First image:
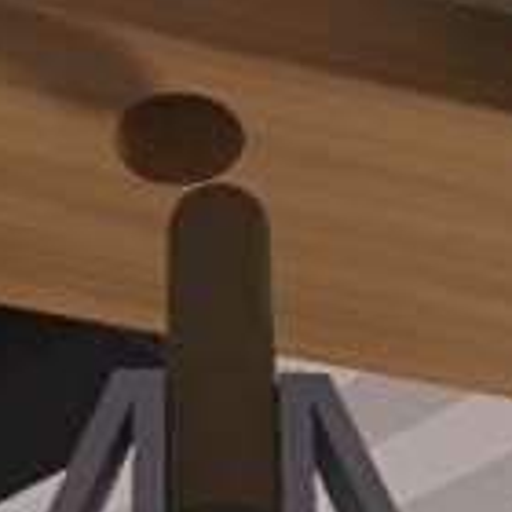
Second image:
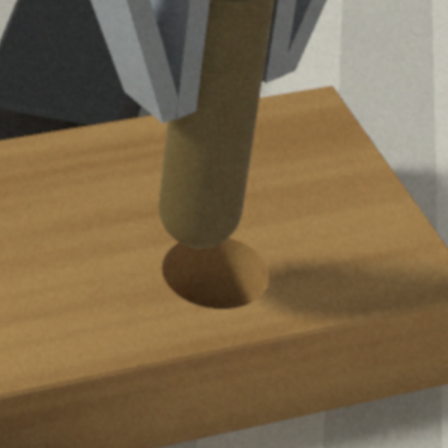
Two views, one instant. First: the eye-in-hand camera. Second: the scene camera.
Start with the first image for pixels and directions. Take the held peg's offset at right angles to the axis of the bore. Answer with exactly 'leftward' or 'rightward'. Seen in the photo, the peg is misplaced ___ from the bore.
rightward
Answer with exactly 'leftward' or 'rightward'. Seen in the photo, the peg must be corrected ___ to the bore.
leftward
